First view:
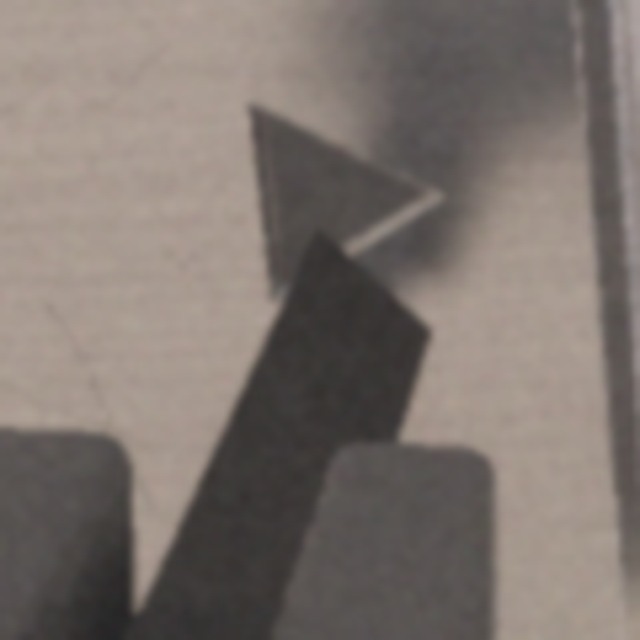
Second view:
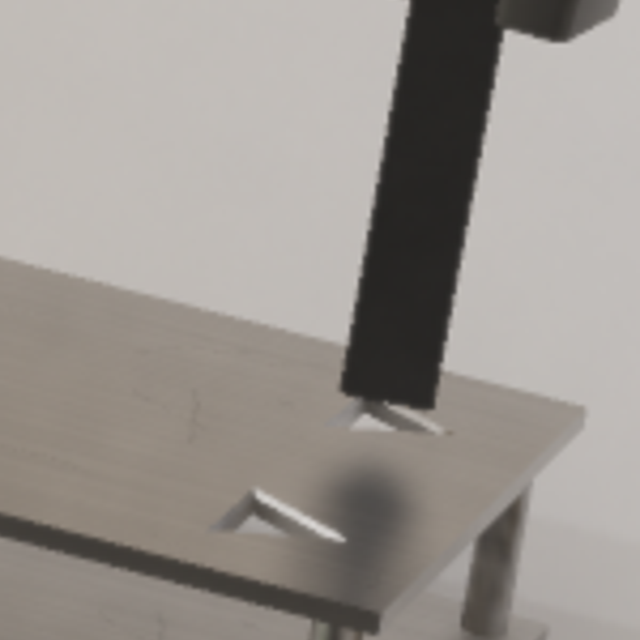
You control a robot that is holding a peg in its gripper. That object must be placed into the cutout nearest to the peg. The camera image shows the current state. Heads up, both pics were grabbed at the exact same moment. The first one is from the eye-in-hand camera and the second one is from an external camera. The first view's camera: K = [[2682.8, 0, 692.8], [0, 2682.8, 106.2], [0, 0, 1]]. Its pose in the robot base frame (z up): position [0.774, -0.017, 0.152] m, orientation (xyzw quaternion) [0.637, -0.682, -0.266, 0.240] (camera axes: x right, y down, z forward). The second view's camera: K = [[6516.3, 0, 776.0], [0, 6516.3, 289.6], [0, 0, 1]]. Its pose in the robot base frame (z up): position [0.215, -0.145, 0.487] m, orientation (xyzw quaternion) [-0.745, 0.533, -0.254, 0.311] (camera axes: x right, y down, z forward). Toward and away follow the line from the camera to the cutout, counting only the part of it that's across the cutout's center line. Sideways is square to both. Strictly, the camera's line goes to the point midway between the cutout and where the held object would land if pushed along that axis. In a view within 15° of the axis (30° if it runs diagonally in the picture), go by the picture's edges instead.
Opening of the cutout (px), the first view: (321, 201)
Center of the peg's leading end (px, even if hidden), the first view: (346, 305)
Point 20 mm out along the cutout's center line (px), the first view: (258, 319)
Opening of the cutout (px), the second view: (382, 416)
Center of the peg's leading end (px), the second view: (388, 396)
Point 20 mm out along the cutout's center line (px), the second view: (412, 229)
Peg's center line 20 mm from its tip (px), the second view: (422, 209)
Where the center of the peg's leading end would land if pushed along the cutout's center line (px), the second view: (381, 435)
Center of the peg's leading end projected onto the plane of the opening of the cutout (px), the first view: (357, 280)
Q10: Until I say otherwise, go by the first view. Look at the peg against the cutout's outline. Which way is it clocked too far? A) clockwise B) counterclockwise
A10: A
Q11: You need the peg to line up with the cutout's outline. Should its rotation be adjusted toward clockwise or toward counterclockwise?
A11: It should be adjusted toward counterclockwise.
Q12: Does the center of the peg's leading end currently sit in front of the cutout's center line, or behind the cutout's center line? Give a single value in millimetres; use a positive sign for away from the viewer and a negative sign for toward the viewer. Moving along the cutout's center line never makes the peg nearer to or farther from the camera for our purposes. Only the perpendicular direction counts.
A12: 4
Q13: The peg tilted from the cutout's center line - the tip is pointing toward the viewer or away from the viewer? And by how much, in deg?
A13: 1 deg away
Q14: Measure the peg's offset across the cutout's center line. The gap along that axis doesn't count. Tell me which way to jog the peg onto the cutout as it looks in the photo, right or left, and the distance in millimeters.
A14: Left, 4 millimeters
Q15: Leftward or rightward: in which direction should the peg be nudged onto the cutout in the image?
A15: Leftward
